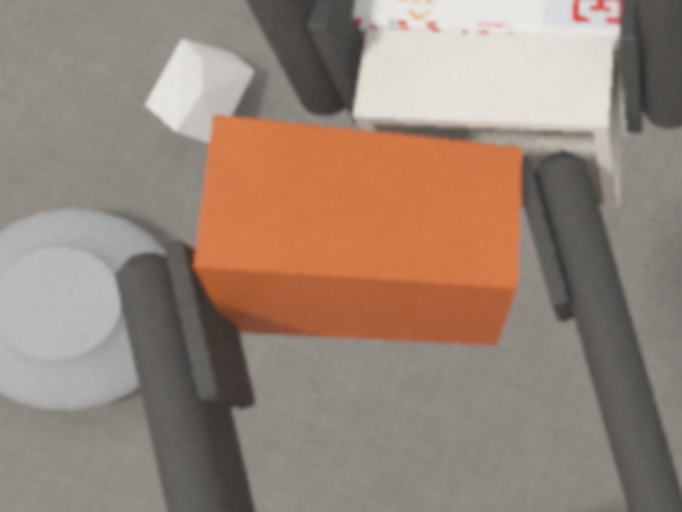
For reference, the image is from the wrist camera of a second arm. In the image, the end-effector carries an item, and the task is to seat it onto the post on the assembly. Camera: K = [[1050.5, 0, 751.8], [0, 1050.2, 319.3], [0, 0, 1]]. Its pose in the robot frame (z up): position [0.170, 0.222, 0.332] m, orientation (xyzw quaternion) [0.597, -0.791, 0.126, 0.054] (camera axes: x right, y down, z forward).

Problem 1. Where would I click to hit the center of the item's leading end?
x=375, y=175
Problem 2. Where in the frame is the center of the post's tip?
x=496, y=167
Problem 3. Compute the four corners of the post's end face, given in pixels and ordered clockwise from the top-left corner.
x=353, y=116, x=607, y=126, x=618, y=210, x=400, y=202
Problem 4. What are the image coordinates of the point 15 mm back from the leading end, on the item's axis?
x=368, y=277
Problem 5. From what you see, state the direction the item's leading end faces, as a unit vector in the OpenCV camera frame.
[-0.03, -0.96, 0.28]
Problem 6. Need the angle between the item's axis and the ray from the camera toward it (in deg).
67 deg
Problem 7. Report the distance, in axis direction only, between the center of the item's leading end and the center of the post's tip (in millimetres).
2.2 mm
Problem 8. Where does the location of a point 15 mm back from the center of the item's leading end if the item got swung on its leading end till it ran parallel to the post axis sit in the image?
x=360, y=275
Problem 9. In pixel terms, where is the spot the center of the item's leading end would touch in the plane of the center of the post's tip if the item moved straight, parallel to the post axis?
x=377, y=161
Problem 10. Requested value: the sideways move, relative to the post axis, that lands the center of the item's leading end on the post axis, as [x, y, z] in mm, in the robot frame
[-5.1, -15.4, 2.6]
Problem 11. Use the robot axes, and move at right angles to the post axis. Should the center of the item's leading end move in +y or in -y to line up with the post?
-y
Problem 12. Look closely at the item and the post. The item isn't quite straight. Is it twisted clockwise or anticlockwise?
clockwise
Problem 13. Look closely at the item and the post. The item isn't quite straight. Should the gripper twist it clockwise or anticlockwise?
anticlockwise
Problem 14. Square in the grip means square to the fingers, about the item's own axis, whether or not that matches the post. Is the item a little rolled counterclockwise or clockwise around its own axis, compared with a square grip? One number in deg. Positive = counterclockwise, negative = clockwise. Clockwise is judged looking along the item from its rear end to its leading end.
-13
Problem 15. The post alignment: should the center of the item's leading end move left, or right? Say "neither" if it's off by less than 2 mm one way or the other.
Right
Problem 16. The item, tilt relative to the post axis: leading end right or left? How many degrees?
Left, 4 deg
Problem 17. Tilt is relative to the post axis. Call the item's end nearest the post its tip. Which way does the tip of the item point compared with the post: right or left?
Left
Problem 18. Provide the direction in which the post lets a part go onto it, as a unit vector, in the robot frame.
[0.92, -0.34, -0.21]
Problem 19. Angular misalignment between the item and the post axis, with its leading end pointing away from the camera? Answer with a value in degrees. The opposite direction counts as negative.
-3
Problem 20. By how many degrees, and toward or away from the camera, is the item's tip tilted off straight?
3 degrees, toward the camera.
